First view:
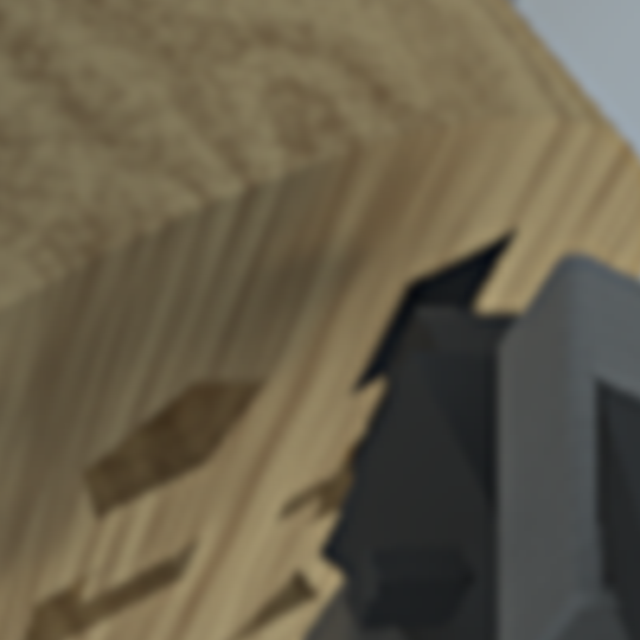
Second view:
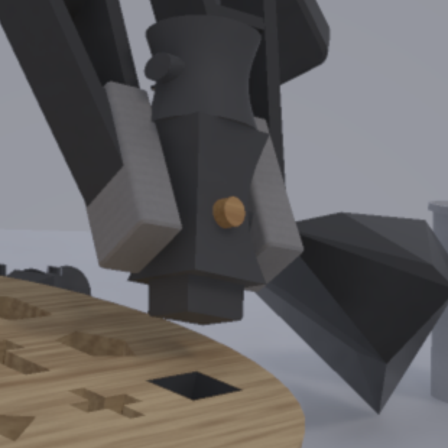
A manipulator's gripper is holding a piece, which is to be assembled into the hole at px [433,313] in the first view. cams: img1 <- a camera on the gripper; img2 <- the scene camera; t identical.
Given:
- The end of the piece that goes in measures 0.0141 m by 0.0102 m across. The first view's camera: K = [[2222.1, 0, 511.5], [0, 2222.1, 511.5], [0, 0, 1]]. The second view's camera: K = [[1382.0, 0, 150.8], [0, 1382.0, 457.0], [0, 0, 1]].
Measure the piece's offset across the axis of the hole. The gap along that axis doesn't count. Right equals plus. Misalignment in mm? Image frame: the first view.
-2.2 mm
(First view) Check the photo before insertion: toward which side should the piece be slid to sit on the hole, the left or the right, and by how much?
The right, 2.2 mm
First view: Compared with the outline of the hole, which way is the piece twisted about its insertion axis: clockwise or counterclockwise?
It's twisted clockwise.
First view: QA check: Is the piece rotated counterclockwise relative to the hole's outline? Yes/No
No
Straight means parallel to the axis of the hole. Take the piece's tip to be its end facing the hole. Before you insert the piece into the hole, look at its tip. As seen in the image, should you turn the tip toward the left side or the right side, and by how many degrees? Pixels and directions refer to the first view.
The left side, 10 degrees
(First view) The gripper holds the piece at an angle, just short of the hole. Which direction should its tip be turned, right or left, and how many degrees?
Left, 10 degrees
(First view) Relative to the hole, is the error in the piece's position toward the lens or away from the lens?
Toward the lens
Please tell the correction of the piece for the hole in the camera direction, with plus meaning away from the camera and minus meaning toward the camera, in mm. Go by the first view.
+12.6 mm
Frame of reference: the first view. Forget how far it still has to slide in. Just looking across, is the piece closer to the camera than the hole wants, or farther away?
closer
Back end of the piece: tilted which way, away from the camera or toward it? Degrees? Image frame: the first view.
Toward the camera, 23°
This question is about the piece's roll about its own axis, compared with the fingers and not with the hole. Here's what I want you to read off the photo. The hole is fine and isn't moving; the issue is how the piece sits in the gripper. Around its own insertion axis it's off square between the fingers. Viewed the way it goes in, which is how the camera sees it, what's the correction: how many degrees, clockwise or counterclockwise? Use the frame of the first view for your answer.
8 degrees clockwise
